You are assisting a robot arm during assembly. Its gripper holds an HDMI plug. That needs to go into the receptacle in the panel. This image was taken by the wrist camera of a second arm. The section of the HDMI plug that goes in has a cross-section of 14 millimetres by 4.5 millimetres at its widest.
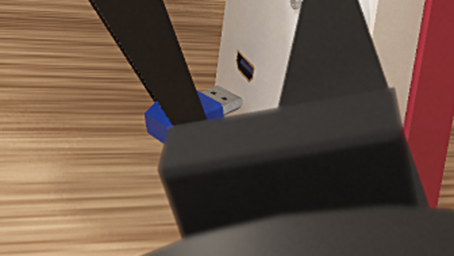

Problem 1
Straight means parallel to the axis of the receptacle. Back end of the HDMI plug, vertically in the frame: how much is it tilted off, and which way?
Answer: 18°, down
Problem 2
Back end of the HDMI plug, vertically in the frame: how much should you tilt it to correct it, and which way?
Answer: 18°, up
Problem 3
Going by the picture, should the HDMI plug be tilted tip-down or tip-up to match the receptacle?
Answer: tip-down
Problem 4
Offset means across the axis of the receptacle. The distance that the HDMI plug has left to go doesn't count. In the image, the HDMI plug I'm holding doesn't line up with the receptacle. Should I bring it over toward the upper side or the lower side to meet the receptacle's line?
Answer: upper
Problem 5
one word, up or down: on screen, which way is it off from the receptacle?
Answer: down
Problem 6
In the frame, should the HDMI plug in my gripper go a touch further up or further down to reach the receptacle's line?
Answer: up
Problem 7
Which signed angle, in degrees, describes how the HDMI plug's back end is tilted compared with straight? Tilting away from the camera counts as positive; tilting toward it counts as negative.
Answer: -9°
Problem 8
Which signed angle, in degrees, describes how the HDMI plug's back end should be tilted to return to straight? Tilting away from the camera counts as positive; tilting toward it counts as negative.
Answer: +9°
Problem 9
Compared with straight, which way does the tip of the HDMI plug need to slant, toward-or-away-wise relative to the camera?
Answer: Toward the camera
